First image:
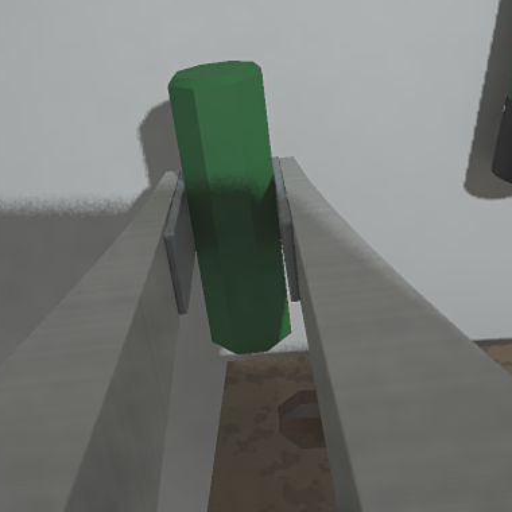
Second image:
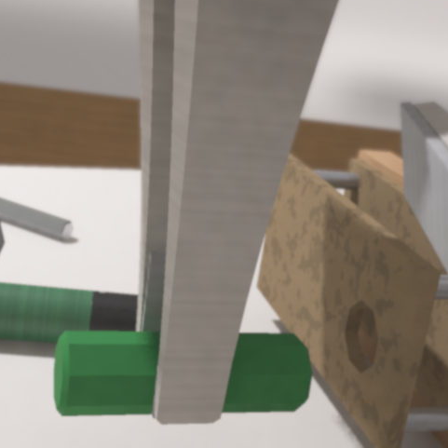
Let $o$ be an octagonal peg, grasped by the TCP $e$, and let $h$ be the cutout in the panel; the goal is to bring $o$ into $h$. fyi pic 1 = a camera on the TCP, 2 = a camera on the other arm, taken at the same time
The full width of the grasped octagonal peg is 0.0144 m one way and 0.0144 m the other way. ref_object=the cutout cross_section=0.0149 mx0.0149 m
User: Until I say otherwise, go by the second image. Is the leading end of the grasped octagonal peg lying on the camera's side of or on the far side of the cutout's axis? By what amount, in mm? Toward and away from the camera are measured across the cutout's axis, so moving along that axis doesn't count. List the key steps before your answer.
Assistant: The second image: tip at [299, 372], cutout at [360, 336]
The first image: tip at [251, 332], cutout at [316, 417]
Let g be the gap along the axis, d the offset away from the second image's camera, and s the offset downward in the second image
s ≈ 7.4 mm
In the second image it looks 12.6 mm out along the axis: 0.89 g + 0.46 d - 0.01 s = 12.6
In the first image it looks -10.2 mm across the axis (right is positive): 0.89 d - 0.46 s = -10.2
Solving: g = 18.2 mm, d = -7.6 mm
Answer: Camera's side, 7.6 mm
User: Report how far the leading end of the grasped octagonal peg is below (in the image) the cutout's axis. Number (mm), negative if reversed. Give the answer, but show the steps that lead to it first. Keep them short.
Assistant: Tip at [299, 372], cutout at [360, 336]
Gap along the axis ≈ 18.1 mm
Pushed straight in, it lands at [379, 371]
Its miss has a component of 35.4 px down in the image
Scale that way ≈ 4.76 px/mm
Offset = 35.4 / 4.76 = 7.4 mm
Answer: +7.4
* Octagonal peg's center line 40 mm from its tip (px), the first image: [222, 125]
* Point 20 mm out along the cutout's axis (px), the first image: [307, 329]
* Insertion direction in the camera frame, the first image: [0.13, 0.92, 0.37]
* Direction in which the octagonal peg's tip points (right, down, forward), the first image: [0.13, 0.92, 0.37]
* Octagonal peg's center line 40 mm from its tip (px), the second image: [105, 373]
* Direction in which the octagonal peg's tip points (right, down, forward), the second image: [0.96, 0.07, 0.28]
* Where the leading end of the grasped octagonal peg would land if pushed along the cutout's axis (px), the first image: [262, 408]
